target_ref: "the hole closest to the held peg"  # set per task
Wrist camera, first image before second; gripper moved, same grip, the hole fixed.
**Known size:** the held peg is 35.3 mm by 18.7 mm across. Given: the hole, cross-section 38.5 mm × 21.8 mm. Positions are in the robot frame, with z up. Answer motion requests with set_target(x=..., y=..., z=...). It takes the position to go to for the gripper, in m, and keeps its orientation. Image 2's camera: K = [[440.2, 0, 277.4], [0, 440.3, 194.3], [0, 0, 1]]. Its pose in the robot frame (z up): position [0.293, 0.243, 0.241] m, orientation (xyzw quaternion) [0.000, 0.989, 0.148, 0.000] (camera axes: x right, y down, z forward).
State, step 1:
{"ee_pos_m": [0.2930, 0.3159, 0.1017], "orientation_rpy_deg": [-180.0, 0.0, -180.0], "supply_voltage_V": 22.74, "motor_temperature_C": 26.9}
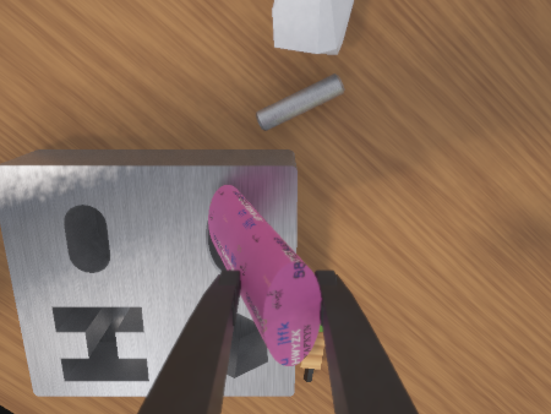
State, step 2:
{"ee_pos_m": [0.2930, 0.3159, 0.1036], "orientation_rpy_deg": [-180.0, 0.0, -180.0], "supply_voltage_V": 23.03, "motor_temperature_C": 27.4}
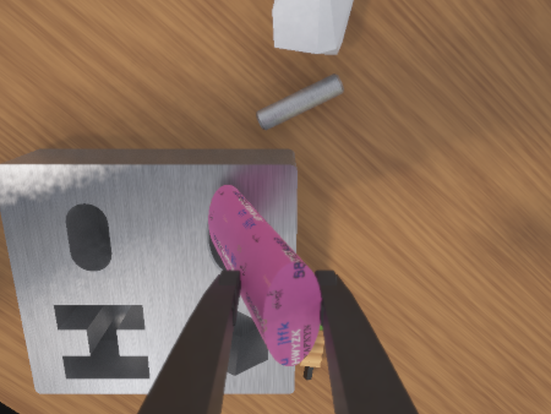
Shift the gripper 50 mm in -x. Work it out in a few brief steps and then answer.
Now at [0.2930, 0.3159, 0.1036]
Move by [-0.0500, 0.0000, 0.0000]
x: 0.2930 - 0.0500 = 0.2430
y: 0.3159 + 0.0000 = 0.3159
z: 0.1036 + 0.0000 = 0.1036
Final answer: set_target(x=0.2430, y=0.3159, z=0.1036)
